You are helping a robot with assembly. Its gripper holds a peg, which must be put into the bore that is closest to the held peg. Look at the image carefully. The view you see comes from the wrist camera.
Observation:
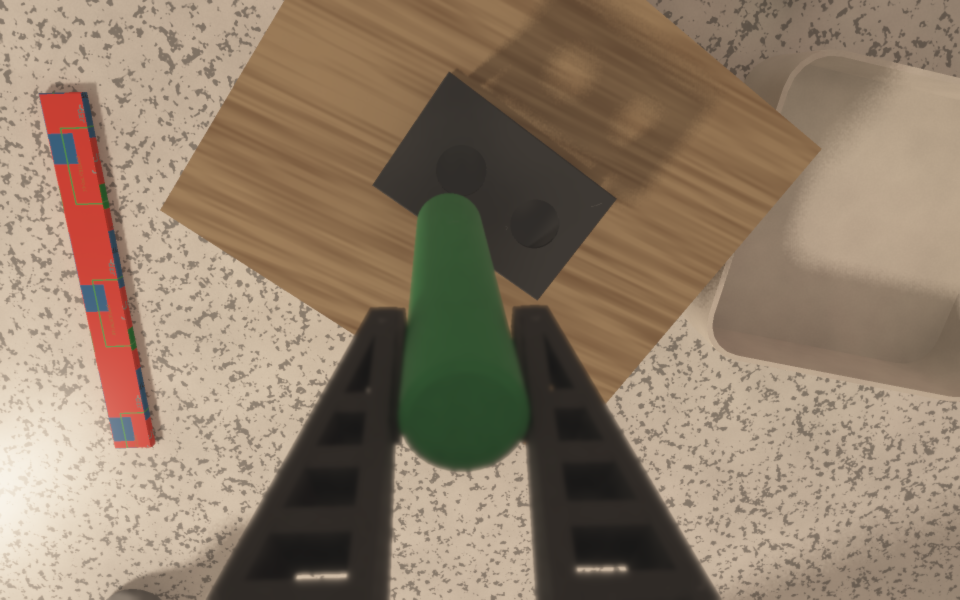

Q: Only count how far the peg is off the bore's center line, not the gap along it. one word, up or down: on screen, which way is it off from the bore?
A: down

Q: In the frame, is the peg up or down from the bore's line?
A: It's down from the line in the frame.

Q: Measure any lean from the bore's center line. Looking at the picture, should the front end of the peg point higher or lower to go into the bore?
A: lower

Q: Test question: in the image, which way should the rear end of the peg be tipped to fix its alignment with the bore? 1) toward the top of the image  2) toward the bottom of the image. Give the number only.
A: 1

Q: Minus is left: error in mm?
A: -2.7 mm

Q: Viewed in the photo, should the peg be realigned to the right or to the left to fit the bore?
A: Right

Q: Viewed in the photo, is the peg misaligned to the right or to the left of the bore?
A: Left

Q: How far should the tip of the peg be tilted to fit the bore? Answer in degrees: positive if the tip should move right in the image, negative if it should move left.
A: +2°
